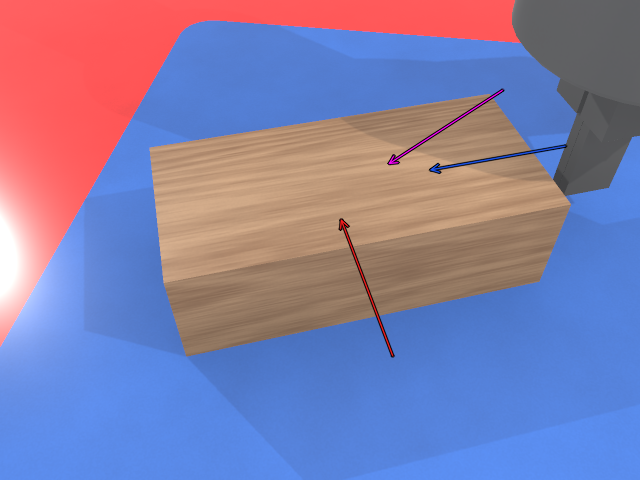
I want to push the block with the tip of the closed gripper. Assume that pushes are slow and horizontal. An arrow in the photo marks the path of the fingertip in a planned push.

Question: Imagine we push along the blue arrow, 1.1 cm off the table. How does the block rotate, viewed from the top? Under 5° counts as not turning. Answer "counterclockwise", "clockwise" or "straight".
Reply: counterclockwise
